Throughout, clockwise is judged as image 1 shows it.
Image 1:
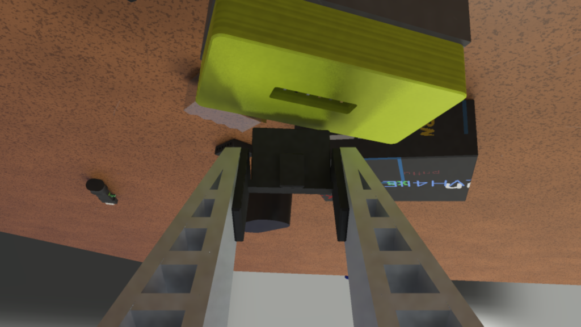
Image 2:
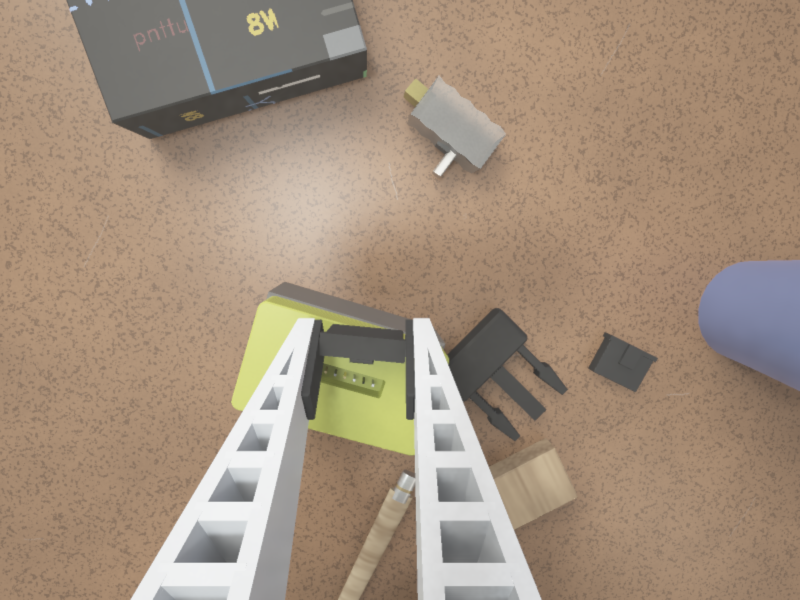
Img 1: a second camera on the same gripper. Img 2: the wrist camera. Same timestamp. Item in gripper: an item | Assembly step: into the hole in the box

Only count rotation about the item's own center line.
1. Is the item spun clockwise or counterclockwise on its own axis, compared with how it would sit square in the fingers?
clockwise
